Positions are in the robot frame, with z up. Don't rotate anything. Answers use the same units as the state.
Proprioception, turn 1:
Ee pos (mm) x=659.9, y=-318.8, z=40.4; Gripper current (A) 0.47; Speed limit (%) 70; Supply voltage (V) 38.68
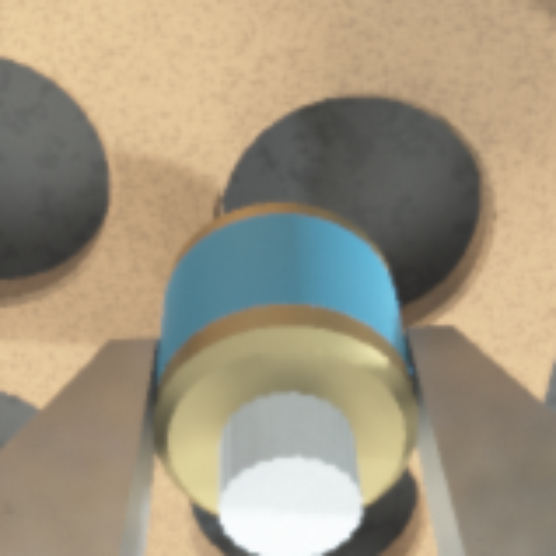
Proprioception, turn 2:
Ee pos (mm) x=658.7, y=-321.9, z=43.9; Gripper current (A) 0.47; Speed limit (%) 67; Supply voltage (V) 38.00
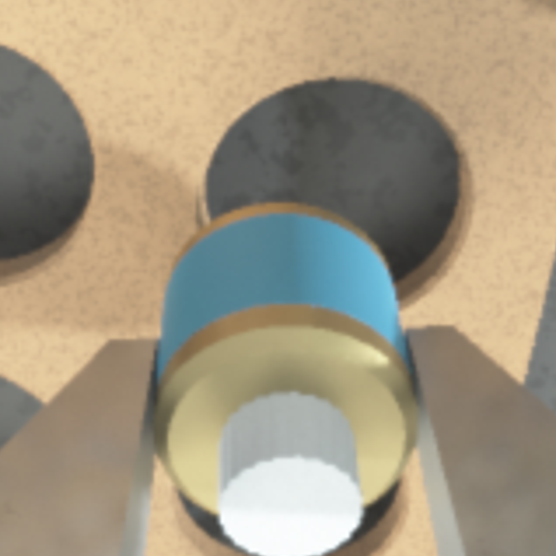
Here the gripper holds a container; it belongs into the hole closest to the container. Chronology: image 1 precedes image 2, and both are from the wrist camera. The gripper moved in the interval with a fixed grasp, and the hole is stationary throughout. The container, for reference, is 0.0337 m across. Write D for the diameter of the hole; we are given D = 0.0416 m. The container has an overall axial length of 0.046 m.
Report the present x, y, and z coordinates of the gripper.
x=658.7, y=-321.9, z=43.9

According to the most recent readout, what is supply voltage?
38.00 V

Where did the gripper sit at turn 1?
x=659.9, y=-318.8, z=40.4
